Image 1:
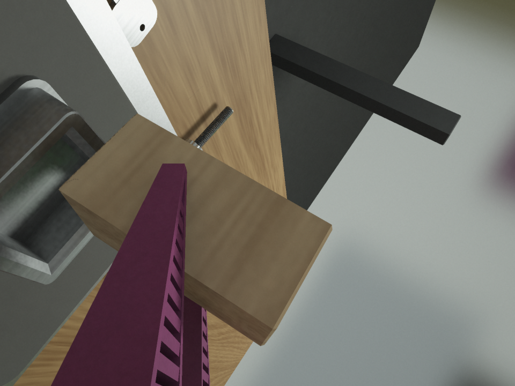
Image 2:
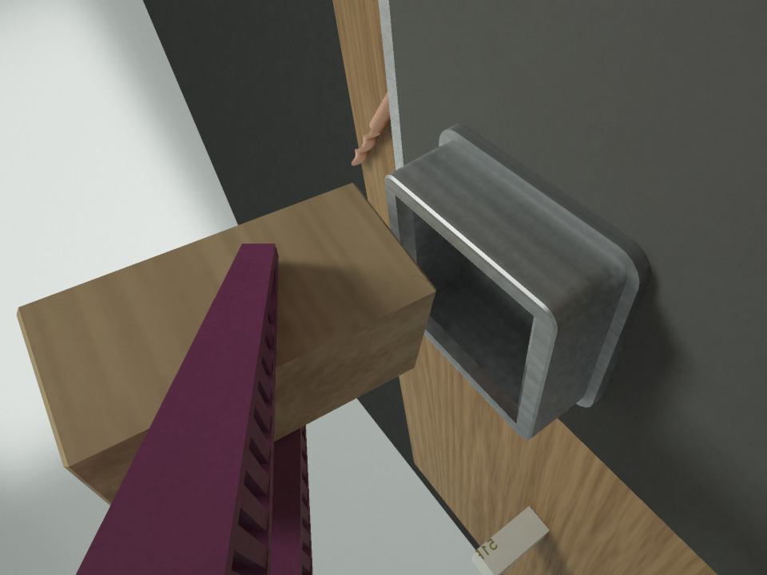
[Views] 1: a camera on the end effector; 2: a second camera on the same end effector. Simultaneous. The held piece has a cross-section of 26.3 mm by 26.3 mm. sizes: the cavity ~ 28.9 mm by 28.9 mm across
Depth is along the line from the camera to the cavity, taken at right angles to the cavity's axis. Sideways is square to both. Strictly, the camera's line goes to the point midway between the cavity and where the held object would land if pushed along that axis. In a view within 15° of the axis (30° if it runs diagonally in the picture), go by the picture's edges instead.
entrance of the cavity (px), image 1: (60, 208)
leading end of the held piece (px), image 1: (112, 176)
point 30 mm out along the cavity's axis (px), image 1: (144, 273)
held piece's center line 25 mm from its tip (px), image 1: (189, 224)
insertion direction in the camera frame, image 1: [-0.81, -0.49, 0.31]
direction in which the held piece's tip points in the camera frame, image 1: [-0.85, -0.49, 0.19]
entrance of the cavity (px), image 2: (458, 313)
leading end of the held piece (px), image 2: (387, 278)
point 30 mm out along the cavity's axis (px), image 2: (312, 410)
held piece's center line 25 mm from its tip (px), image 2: (263, 334)
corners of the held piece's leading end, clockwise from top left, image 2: (357, 186), (436, 288), (415, 361), (351, 269)
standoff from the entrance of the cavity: 4.9 mm
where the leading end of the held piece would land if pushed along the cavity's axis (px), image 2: (408, 265)
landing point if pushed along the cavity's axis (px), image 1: (99, 167)
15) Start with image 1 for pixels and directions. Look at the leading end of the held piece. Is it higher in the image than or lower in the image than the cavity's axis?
higher
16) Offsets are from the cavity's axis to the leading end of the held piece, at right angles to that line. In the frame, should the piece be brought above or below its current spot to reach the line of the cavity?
Below
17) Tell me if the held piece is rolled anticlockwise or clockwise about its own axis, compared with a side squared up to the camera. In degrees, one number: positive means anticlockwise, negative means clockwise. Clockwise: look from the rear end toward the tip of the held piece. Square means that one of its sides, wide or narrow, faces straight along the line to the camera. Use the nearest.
-17
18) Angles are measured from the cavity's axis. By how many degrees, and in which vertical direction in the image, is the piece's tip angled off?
3° down
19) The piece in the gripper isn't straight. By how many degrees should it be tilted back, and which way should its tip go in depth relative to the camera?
7°, tip away from the camera
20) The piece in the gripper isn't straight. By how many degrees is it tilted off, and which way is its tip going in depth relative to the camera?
7°, tip toward the camera
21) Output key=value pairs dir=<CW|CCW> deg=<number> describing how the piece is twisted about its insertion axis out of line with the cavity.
dir=CW deg=9
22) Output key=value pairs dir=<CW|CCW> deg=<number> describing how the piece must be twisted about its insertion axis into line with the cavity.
dir=CCW deg=9
